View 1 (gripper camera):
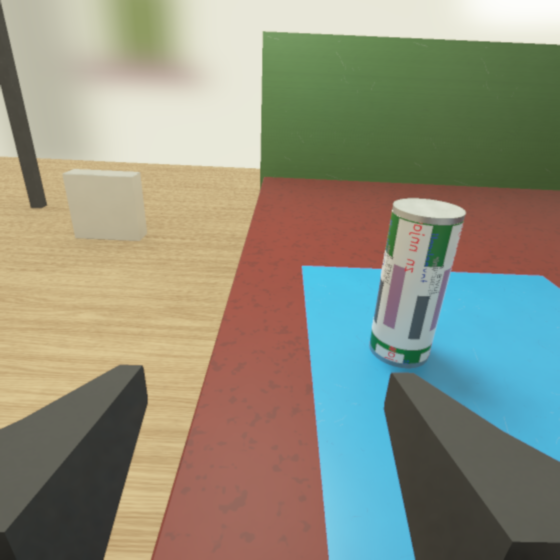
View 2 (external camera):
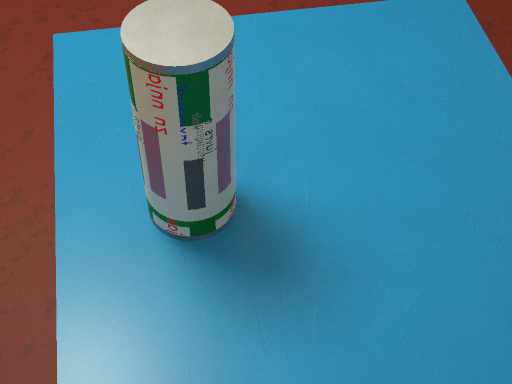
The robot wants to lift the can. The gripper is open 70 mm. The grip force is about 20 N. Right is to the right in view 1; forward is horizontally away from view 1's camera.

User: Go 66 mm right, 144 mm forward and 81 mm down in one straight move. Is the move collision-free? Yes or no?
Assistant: Yes
